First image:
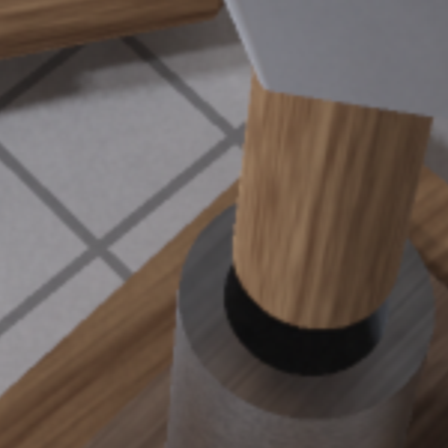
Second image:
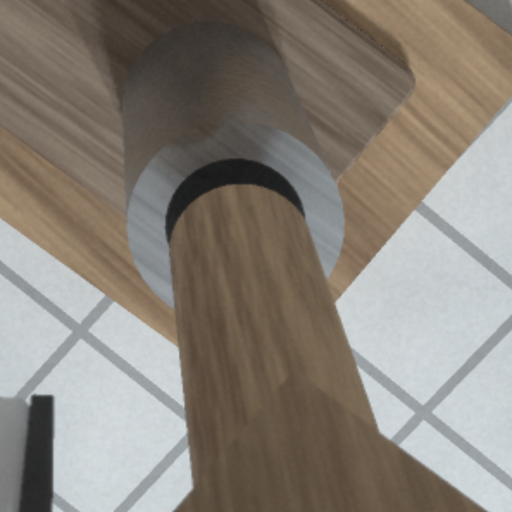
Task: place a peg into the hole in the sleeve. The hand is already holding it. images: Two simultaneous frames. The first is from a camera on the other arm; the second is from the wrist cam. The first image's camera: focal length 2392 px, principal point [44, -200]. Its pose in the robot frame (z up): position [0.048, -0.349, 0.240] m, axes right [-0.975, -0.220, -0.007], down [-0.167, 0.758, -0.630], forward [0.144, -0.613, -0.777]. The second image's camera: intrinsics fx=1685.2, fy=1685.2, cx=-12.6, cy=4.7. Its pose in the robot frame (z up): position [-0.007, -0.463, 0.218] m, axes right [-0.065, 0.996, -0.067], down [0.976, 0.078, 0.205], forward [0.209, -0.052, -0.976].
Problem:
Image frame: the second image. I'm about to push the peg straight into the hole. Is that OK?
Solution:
Yes. It's lined up and straight, so guide it straight in.
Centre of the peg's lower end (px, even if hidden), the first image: [314, 264]
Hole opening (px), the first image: [306, 299]
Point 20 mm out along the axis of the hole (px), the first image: [326, 180]
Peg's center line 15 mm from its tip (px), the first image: [329, 171]
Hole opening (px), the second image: [235, 225]
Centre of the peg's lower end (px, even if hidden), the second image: [239, 245]
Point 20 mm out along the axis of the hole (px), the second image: [252, 300]
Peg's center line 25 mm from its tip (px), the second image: [262, 350]
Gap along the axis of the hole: 6.2 mm
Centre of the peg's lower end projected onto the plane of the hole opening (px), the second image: [234, 224]
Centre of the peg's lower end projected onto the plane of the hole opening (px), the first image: [308, 299]
